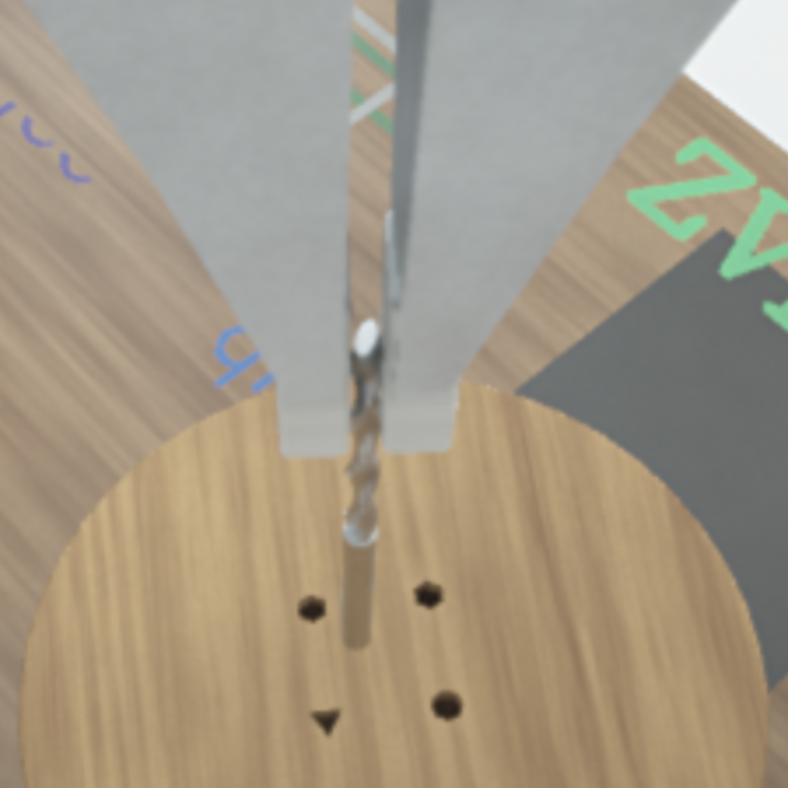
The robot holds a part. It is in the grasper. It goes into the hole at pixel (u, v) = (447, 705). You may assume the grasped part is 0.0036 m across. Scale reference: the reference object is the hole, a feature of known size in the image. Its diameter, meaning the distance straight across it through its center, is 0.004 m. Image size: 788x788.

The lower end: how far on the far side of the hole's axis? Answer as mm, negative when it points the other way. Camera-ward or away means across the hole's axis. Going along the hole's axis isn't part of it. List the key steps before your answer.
Lower end at (356, 638), hole at (447, 705)
Gap along the axis ≈ 9.8 mm
Pushed straight in, it lands at (355, 669)
Its miss has a component of 26.4 px to the far side
Scale that way ≈ 7.25 px/mm
Offset = 26.4 / 7.25 = 3.6 mm
Final answer: 3.6

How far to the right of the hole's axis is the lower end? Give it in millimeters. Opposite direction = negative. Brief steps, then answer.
Lower end at (356, 638), hole at (447, 705)
Gap along the axis ≈ 9.8 mm
Pushed straight in, it lands at (355, 669)
Its miss has a component of 94.9 px left
Scale that way ≈ 7.89 px/mm
Offset = 94.9 / 7.89 = 12.0 mm
Final answer: -12.0

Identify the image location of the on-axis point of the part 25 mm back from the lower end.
(359, 542)

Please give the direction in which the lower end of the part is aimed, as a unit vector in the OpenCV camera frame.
[0.05, 0.38, 0.92]

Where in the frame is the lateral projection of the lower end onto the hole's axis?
(452, 675)

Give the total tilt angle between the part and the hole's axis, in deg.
0
